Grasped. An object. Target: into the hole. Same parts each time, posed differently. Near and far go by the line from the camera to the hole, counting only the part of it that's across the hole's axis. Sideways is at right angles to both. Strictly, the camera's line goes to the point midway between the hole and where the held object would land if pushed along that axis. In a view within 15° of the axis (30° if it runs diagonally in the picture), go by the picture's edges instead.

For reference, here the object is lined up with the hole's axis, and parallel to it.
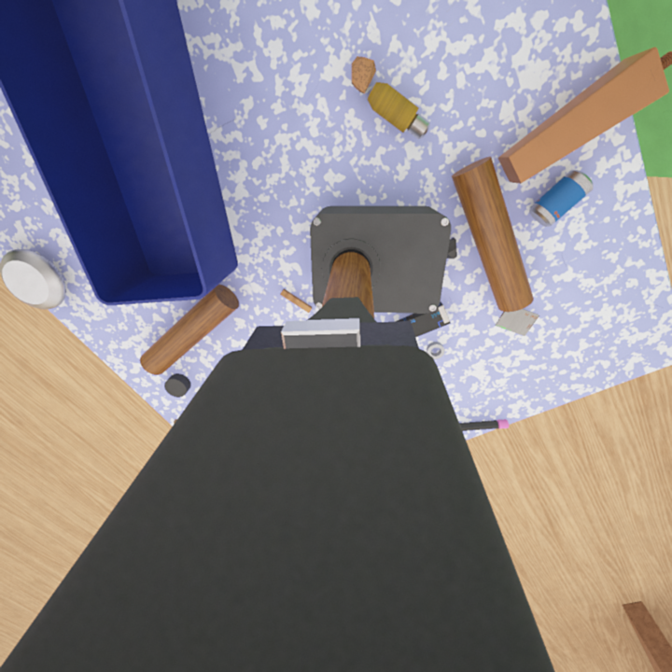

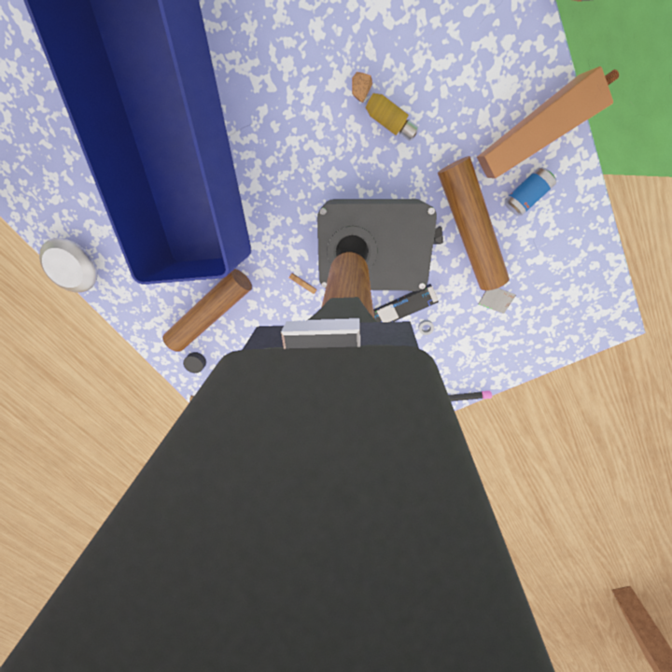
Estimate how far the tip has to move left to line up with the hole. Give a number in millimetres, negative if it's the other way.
-1.7

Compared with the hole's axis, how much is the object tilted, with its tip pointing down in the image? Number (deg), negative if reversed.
0

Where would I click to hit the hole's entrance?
(352, 252)

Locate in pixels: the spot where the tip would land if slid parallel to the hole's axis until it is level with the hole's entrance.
(350, 253)

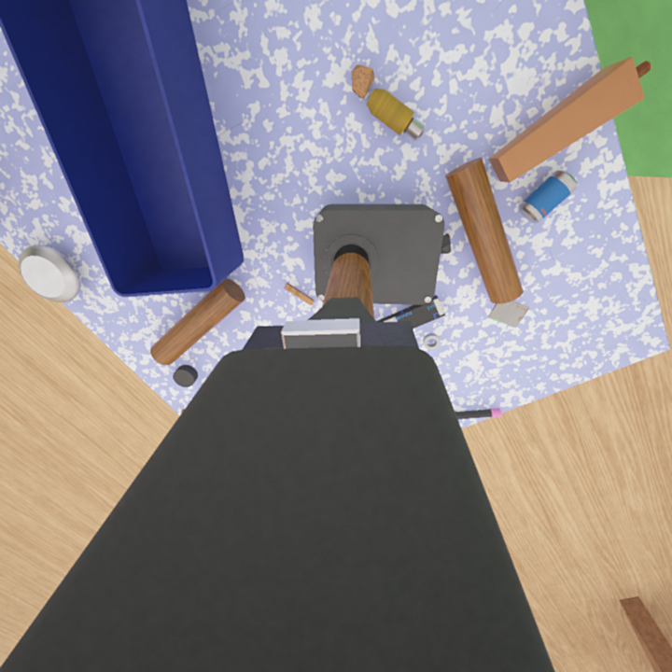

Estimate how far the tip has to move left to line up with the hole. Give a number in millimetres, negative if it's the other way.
+0.2

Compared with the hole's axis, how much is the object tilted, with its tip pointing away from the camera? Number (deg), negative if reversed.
0

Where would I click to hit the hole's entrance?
(351, 262)

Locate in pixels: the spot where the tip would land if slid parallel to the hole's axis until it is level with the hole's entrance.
(351, 262)

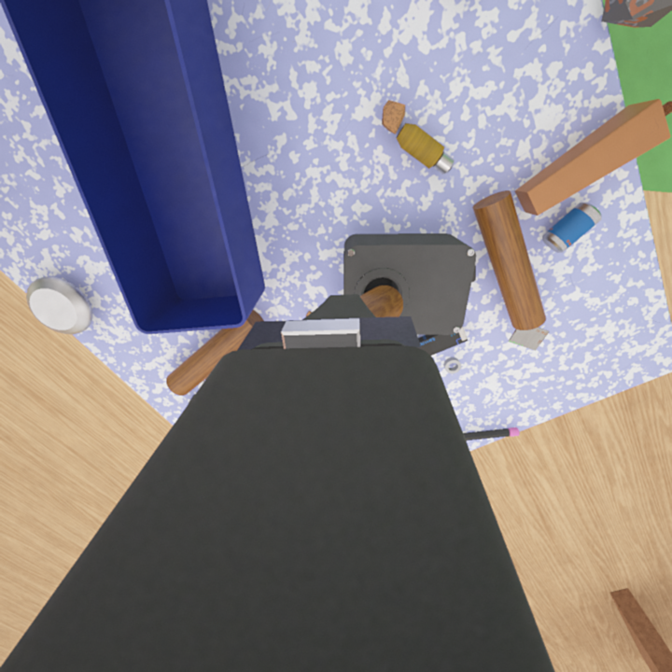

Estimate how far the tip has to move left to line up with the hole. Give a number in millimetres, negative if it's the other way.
0.0

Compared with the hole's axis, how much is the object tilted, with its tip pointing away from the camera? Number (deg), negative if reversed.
+18

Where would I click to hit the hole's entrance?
(381, 295)

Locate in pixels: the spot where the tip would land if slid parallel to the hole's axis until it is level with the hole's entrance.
(381, 295)

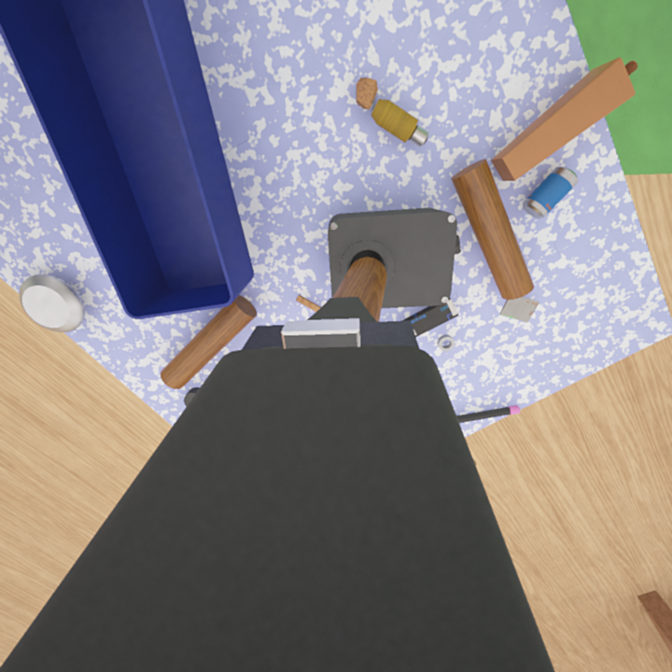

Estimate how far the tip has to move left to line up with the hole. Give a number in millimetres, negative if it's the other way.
-2.3

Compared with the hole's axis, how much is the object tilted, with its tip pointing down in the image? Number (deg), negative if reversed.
-1

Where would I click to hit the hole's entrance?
(367, 268)

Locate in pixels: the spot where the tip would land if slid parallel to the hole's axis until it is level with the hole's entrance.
(364, 268)

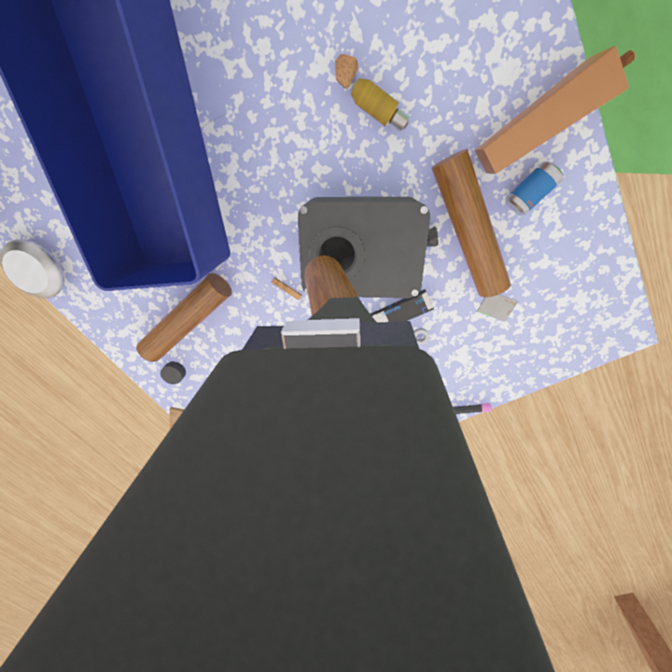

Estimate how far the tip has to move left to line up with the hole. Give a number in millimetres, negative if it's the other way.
-6.4

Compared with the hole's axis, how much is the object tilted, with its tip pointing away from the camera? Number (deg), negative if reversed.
+4

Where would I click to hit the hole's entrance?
(336, 255)

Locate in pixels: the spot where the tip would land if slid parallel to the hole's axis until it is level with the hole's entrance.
(326, 265)

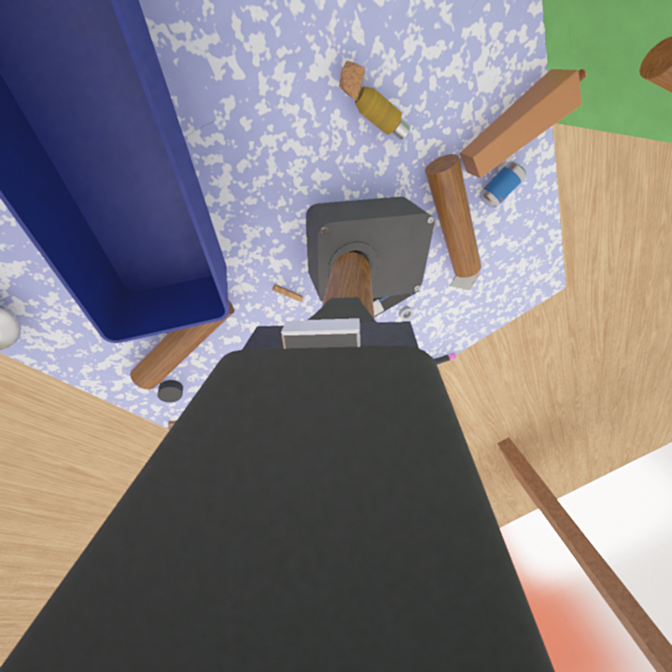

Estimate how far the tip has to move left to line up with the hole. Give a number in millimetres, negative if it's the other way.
-3.8

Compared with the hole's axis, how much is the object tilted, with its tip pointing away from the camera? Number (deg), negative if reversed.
+21

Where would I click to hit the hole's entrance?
(353, 267)

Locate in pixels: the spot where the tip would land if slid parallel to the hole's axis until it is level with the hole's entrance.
(339, 253)

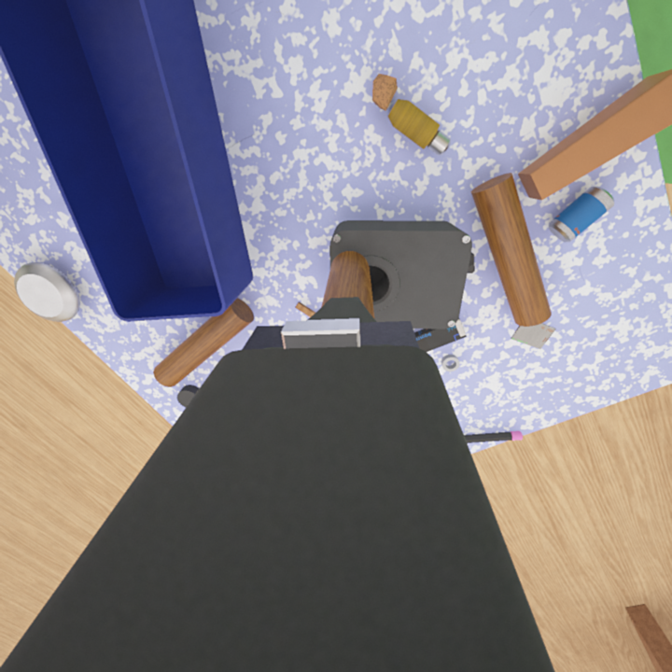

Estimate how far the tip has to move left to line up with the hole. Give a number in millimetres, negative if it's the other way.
-15.4

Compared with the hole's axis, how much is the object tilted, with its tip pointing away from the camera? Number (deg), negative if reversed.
-1

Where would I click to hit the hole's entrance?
(370, 285)

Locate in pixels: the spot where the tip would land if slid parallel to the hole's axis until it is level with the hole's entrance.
(349, 269)
